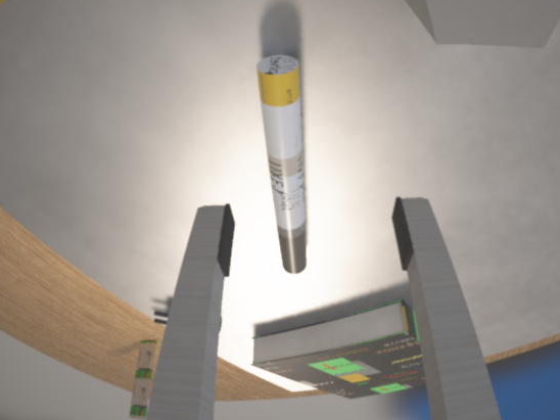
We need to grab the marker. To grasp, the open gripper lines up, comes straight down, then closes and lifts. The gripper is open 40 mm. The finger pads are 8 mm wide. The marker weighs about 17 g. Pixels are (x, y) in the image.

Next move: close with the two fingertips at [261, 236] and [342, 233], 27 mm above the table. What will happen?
The fingers miss it, and close on air.
